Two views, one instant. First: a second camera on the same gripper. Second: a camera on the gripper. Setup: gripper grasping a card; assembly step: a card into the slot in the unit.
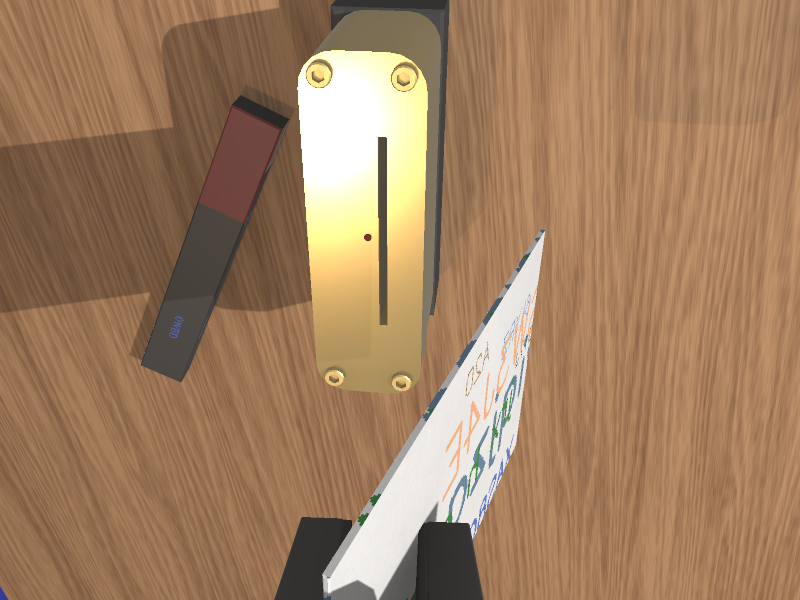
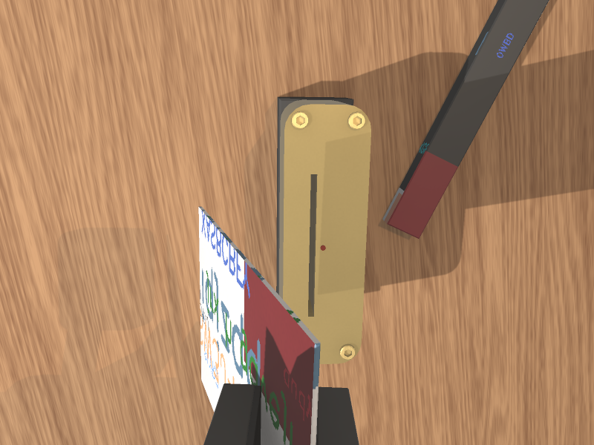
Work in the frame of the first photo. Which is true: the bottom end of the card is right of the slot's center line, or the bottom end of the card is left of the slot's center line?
Right

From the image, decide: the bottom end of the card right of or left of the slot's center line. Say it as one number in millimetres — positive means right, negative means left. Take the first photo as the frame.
36

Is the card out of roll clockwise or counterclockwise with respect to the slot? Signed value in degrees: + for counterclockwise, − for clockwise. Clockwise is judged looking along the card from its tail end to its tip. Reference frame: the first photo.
-1

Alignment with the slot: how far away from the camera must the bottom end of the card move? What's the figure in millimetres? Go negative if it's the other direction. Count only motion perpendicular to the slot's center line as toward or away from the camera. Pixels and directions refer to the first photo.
4

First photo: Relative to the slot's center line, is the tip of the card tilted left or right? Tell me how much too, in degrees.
17° right

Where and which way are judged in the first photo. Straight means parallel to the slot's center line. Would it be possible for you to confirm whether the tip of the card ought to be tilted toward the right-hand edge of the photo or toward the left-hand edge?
It ought to be tilted toward the left-hand edge.
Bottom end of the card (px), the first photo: (527, 346)
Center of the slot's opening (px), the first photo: (382, 238)
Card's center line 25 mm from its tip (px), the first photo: (490, 418)
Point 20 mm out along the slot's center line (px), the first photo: (371, 276)
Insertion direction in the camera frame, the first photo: [0.12, -0.53, 0.84]
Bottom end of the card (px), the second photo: (201, 296)
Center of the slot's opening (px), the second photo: (312, 247)
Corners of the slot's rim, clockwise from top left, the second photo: (310, 174), (317, 174), (313, 316), (307, 316)
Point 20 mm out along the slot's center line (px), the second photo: (317, 264)
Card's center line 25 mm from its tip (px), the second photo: (221, 333)
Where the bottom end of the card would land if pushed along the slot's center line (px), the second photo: (213, 250)
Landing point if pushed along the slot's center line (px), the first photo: (523, 243)

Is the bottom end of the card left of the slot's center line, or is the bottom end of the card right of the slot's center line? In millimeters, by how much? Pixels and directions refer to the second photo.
37 mm left
